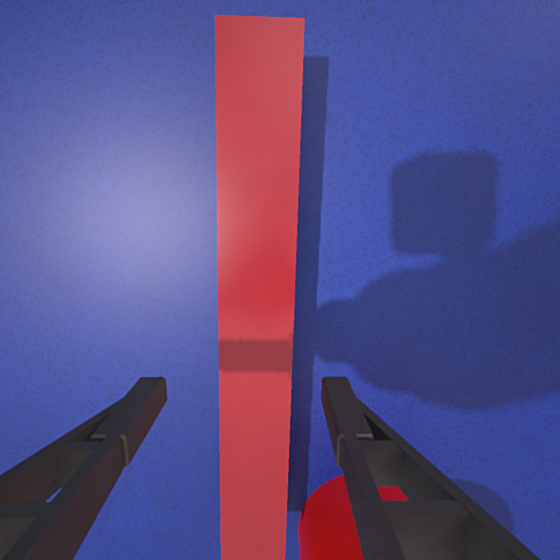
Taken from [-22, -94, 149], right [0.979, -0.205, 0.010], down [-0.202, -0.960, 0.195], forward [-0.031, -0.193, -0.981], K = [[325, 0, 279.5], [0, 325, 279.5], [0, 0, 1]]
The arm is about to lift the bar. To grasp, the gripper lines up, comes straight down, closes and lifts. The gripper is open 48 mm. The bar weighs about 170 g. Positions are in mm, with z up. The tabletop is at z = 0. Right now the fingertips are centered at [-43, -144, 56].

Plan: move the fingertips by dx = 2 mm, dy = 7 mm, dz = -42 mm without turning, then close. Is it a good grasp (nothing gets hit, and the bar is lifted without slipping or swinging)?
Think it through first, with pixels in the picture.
Open fingertips: [198, 322] and [309, 322]
Their height above the table: 14 mm
Way in: clear.
The fingers overlap it by 15 mm from their tips.
Width at the pads: 28 mm
Once gripped, the pads press on it head-on.
Weight: about 170 g
Center of mass: [257, 324], 1 mm horizontally from the middle of where it's gripped
The pads can hold that.
Answer: Yes
